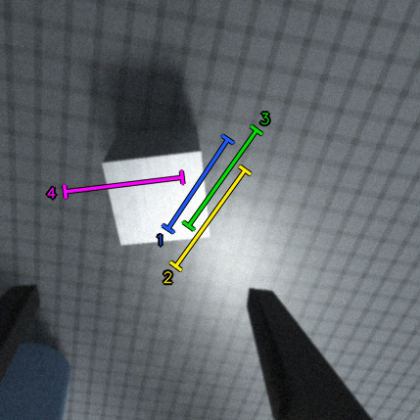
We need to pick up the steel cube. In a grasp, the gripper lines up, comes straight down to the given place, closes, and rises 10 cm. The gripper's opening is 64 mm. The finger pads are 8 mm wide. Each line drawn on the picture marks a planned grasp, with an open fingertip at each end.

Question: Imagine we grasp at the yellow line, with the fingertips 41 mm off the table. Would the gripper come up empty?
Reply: Yes
